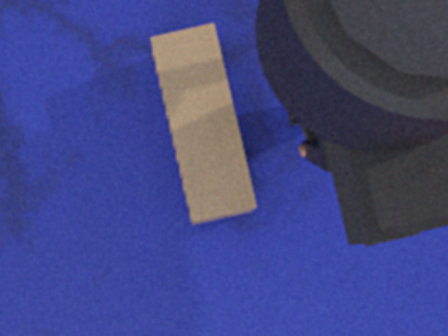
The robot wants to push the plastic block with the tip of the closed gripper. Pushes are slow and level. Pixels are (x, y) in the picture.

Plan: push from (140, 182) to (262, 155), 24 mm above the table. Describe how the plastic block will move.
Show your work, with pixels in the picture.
In the picture, it goes mostly right.
The center of mass is at (202, 128).
The push's line passes below the center of mass.
Pushing right, below the center of mass, turns it counterclockwise.
Answer: It slides, and turns counterclockwise by about 55° (seen from above).
